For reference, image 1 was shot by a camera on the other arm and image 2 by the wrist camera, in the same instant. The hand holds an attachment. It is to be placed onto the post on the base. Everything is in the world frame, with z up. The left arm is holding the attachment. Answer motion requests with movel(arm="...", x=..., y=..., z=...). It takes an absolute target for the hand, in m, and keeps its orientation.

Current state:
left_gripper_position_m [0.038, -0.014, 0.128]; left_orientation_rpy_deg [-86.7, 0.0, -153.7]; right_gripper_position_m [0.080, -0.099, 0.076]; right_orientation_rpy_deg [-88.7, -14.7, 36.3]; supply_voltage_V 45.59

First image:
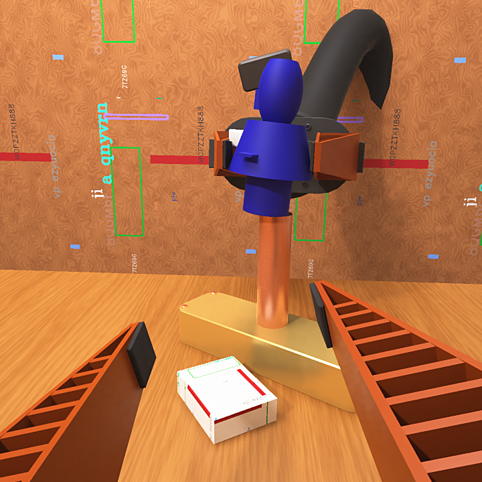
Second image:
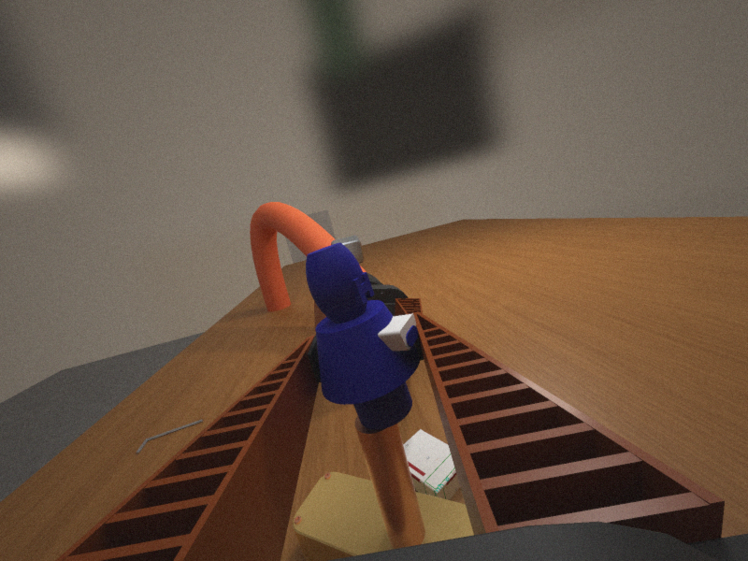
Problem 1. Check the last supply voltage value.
45.59 V
